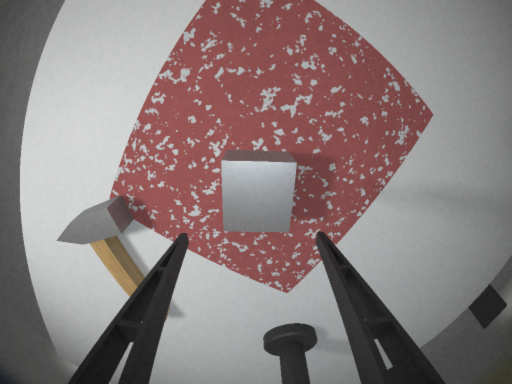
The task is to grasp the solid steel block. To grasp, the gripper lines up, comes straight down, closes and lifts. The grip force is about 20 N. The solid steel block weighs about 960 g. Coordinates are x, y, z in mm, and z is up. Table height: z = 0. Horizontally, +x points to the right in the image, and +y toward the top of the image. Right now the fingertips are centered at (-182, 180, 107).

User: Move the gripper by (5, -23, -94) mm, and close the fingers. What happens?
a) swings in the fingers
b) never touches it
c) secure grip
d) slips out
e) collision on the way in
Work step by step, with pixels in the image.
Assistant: Open fingertips: (222, 198) and (292, 197)
Their height above the table: 13 mm
Way in: clear.
The fingers overlap it by 22 mm from their tips.
Width at the pads: 56 mm
Once gripped, the pads press on it head-on.
Weight: about 960 g
Center of mass: (257, 190), 9 mm horizontally from the middle of where it's gripped
The pads can hold that.
Answer: c

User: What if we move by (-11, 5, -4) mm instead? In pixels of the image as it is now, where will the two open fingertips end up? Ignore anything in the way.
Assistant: (168, 225) and (294, 225)

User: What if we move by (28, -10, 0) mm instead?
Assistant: (244, 255) and (360, 249)

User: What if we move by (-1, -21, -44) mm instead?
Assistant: (205, 226) and (295, 225)

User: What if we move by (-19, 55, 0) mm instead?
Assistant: (131, 128) and (282, 120)

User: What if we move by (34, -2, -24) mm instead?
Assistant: (256, 216) and (357, 214)

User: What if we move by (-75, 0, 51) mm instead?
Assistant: (24, 287) and (125, 321)

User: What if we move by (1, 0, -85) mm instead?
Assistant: (214, 178) and (290, 177)

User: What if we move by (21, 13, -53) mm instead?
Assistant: (236, 176) and (328, 176)
